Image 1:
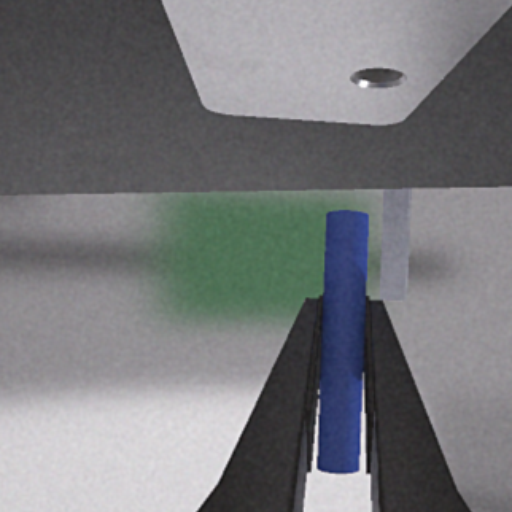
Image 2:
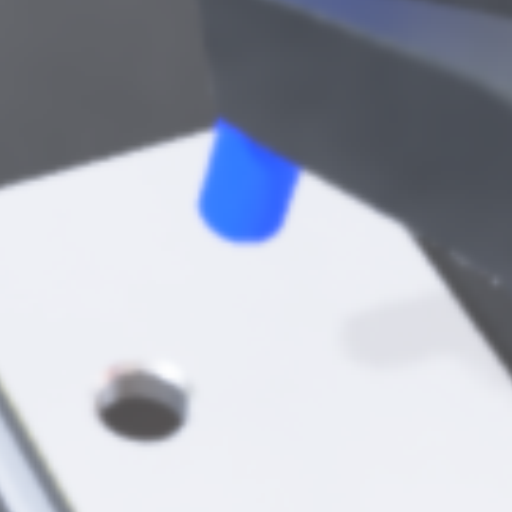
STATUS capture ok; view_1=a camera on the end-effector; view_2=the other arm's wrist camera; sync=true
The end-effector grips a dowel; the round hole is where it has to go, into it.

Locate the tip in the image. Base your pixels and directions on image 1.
[347, 215]

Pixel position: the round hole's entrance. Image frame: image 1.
[378, 78]

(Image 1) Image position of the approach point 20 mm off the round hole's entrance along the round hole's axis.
[375, 166]

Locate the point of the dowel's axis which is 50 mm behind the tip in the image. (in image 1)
[339, 434]

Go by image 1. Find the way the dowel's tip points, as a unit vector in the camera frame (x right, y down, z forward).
[0.04, -1.00, 0.03]

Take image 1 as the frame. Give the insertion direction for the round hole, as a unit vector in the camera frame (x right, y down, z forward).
[0.03, -1.00, -0.09]

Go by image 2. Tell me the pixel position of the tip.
[241, 208]

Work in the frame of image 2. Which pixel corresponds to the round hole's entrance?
[143, 400]

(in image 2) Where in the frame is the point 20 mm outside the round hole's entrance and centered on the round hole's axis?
[159, 280]

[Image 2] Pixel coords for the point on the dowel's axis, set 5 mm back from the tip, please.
[251, 177]

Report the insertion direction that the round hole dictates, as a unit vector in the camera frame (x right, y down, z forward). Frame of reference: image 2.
[-0.05, 0.53, 0.85]

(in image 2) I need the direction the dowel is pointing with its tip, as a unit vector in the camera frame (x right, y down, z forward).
[-0.12, 0.44, 0.89]

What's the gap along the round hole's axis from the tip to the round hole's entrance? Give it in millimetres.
32 mm

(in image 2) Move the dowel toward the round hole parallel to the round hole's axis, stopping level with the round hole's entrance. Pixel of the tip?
[209, 408]

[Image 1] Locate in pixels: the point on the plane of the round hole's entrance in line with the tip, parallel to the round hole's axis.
[352, 69]

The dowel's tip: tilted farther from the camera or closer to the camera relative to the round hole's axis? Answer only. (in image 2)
Farther

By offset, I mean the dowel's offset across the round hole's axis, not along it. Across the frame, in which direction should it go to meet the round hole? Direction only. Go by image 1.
right

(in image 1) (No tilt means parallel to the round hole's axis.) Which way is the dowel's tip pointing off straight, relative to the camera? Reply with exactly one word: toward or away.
away

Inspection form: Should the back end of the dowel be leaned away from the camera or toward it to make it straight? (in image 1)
The back end should be leaned 7° away from the camera.
